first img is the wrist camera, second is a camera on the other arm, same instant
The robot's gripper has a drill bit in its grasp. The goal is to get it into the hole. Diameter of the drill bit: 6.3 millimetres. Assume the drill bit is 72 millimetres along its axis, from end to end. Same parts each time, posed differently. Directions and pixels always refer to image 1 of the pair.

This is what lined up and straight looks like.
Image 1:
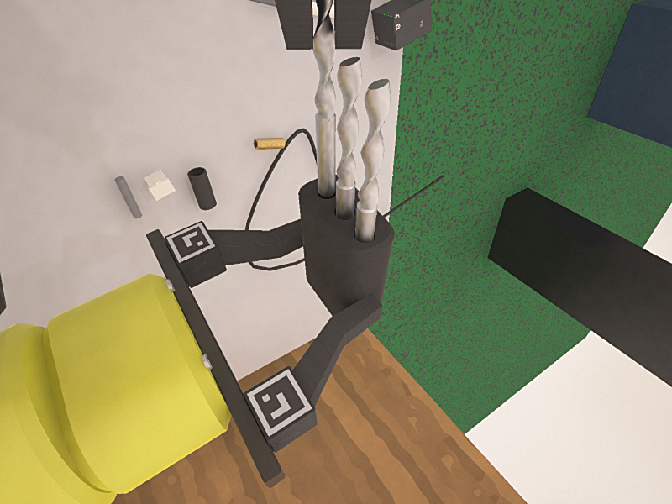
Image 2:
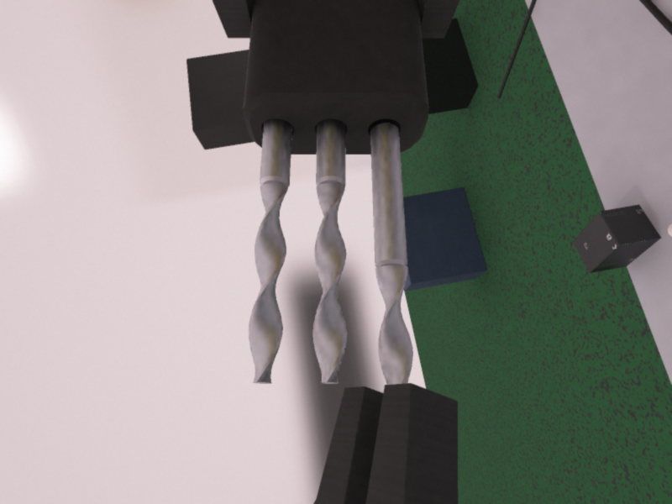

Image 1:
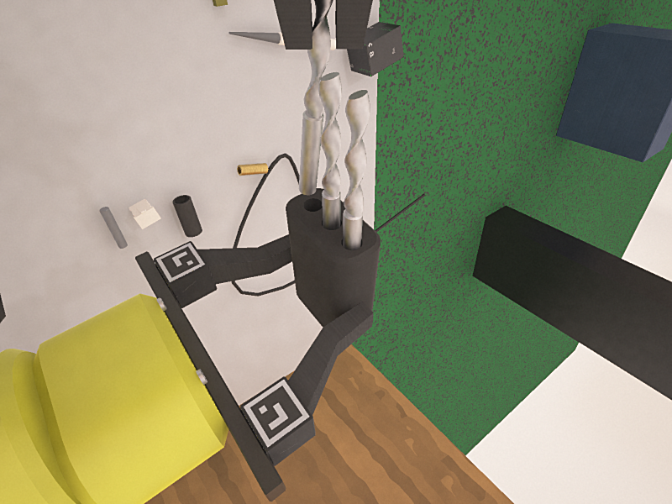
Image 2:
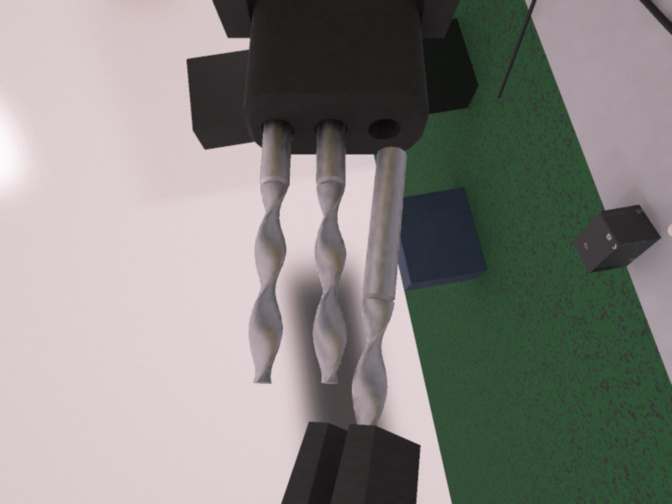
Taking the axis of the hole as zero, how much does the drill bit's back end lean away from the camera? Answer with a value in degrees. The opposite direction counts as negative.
-5

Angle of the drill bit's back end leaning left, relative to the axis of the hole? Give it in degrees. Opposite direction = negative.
-6
